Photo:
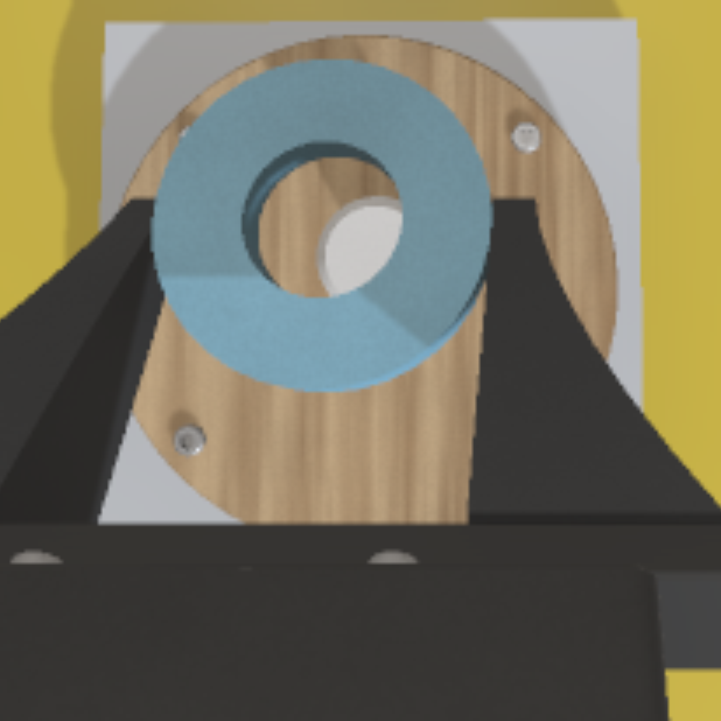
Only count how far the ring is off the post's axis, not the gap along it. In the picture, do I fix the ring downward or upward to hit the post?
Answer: Fix it downward in the picture.

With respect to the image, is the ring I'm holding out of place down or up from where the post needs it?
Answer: up

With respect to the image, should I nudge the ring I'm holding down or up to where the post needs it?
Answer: down

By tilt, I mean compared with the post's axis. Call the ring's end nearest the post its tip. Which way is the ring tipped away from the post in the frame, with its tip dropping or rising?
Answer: dropping

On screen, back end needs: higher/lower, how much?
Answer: Lower, 8°

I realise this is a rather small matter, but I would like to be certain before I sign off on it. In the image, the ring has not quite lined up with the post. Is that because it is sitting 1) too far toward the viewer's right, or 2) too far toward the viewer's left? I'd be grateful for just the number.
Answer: 2

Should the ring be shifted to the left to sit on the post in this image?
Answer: No
